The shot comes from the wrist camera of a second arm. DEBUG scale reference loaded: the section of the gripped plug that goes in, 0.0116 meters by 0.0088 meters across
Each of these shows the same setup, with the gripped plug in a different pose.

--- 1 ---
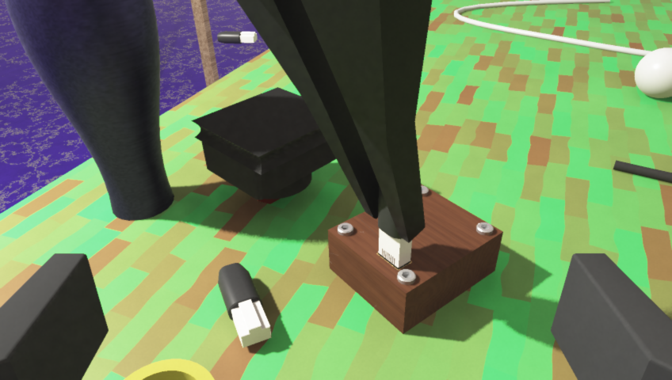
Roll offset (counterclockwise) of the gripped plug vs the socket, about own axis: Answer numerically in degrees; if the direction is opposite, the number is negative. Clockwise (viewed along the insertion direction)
0

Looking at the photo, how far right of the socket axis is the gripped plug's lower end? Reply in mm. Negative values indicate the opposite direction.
0.0

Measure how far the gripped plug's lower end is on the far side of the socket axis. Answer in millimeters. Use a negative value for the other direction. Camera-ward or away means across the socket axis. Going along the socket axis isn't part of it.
0.0
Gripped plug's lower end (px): (394, 257)
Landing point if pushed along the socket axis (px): (394, 257)

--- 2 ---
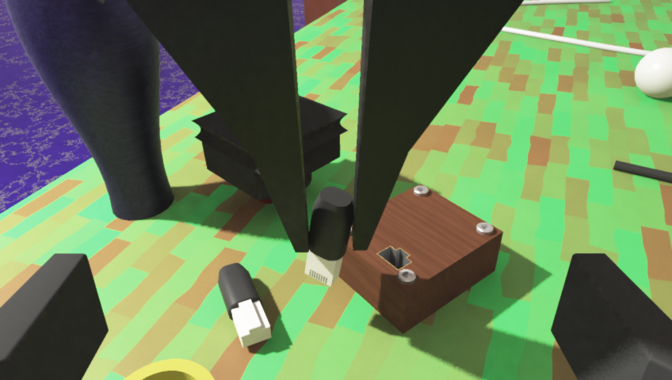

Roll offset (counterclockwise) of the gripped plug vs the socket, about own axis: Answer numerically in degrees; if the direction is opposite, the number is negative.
+25

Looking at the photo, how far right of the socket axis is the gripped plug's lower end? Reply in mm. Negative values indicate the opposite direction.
-28.6

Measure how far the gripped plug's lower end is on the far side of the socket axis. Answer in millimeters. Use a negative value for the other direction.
-11.5
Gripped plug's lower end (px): (321, 274)
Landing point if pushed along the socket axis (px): (321, 277)

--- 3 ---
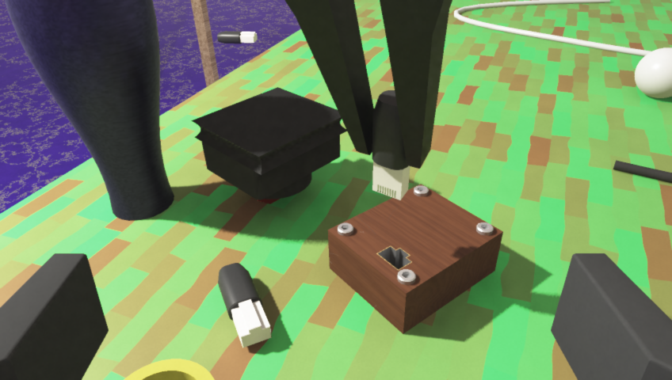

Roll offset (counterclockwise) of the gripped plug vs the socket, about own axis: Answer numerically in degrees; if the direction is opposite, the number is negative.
+21

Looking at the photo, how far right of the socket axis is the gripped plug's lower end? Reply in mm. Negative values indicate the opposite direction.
-2.8

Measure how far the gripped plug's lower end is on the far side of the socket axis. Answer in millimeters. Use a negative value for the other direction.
+4.3
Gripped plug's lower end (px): (390, 190)
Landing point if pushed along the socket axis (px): (387, 250)

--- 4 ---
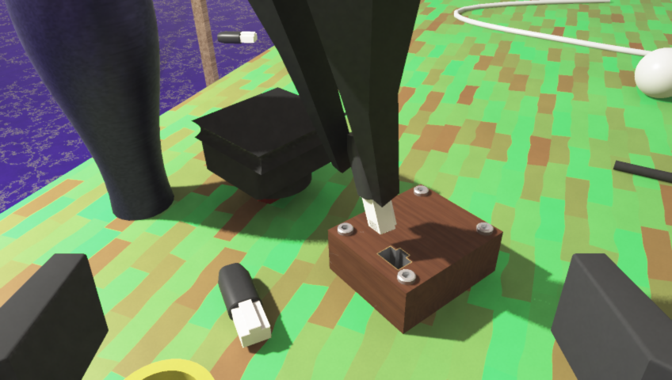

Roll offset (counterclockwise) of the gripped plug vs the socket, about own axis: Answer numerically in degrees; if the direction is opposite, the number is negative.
-16

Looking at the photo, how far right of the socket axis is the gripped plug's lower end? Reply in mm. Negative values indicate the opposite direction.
-5.4

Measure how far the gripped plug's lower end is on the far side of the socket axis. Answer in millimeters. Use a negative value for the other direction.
+5.1
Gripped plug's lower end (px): (381, 227)
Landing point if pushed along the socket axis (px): (381, 248)

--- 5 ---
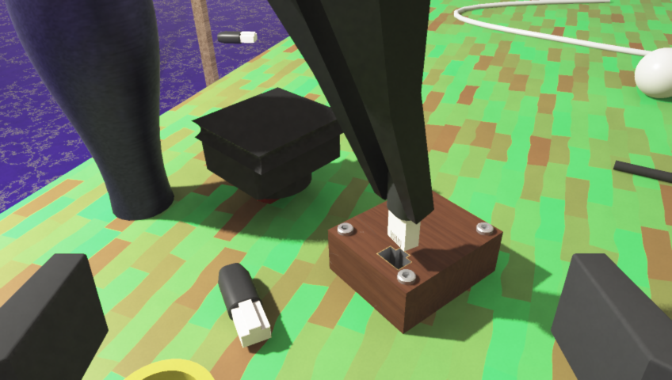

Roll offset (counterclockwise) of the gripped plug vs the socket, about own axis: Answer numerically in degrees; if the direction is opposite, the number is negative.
-10

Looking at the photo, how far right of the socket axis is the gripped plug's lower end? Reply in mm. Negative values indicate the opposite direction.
+3.0

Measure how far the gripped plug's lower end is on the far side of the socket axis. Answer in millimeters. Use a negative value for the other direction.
+0.6
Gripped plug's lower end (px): (402, 240)
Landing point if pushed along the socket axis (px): (401, 257)

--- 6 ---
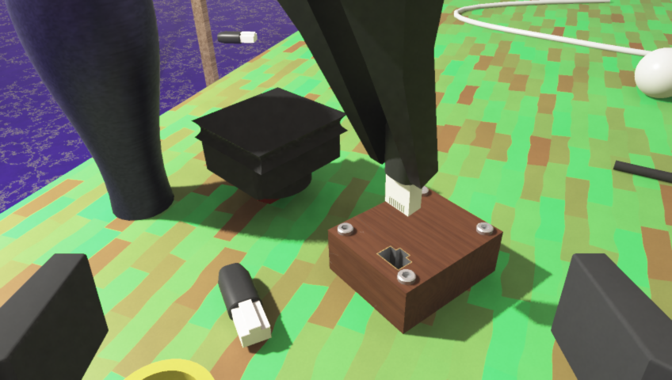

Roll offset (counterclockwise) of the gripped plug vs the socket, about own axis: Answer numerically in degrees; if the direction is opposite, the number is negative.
+3

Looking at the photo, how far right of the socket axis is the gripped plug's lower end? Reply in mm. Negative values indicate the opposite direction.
+2.0

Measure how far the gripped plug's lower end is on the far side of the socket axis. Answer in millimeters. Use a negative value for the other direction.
-0.8
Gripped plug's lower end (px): (402, 204)
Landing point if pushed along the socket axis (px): (399, 259)

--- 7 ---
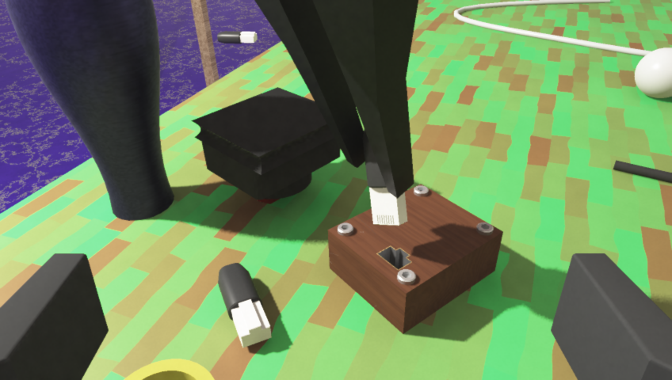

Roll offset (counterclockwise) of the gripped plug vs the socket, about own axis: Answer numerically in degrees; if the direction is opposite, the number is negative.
+17

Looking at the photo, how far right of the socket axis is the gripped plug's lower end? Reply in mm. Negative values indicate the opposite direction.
-2.2

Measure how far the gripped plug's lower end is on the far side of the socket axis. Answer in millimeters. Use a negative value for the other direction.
+2.7
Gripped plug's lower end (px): (390, 223)
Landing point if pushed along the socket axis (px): (389, 253)

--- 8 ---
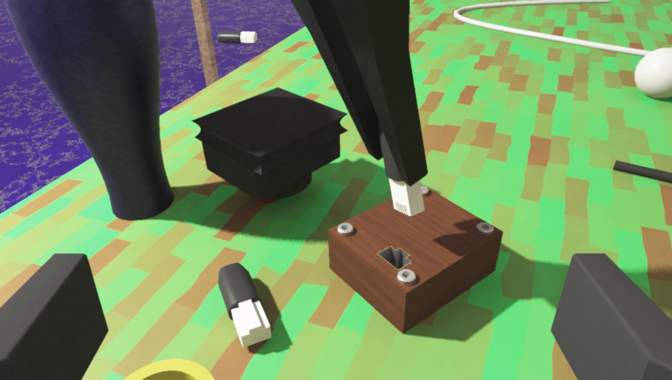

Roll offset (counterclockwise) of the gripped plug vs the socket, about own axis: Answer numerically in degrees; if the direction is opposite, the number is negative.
-9

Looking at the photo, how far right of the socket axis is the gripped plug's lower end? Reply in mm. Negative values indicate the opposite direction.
+4.8

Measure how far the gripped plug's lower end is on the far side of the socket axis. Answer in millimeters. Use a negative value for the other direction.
+10.1
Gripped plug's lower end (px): (409, 210)
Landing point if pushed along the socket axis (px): (406, 242)
